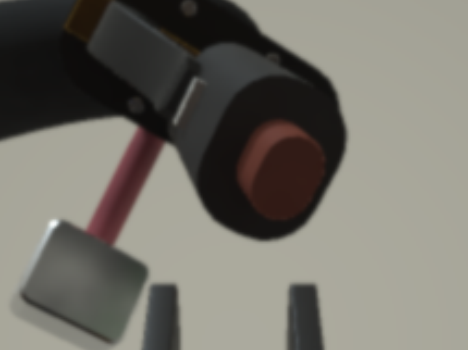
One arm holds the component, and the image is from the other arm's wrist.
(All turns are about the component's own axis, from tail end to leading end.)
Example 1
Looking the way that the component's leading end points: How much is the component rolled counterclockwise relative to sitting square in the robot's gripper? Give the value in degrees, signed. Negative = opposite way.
-4
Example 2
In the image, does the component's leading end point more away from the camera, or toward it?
toward
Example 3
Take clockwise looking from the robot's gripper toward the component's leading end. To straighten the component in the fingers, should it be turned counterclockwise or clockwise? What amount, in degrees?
counterclockwise, 4°
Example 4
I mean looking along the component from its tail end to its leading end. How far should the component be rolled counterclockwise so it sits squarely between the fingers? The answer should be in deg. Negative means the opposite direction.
4
